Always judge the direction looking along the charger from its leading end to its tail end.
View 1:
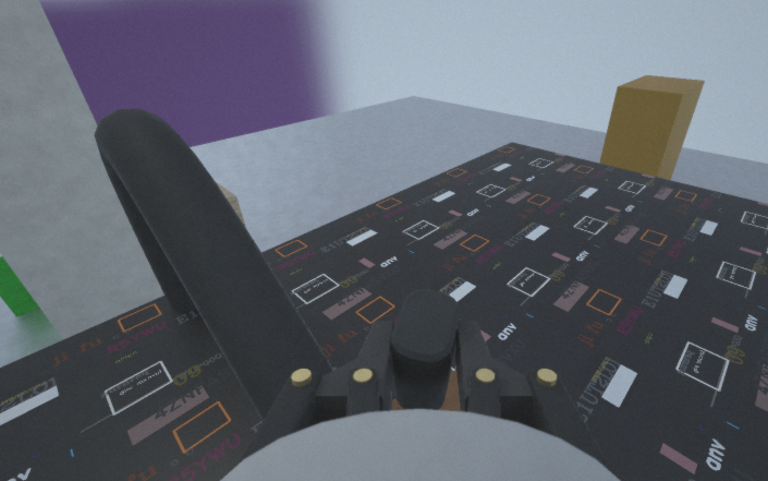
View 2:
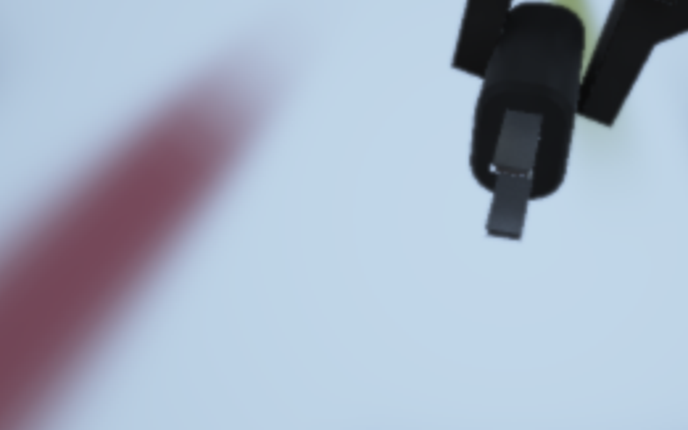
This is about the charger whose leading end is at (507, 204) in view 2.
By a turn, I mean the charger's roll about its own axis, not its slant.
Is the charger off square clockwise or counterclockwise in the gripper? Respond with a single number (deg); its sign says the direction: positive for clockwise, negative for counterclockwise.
-14.2

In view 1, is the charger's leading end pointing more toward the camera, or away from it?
Away

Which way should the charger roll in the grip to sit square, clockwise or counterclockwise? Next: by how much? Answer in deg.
14.2 degrees clockwise
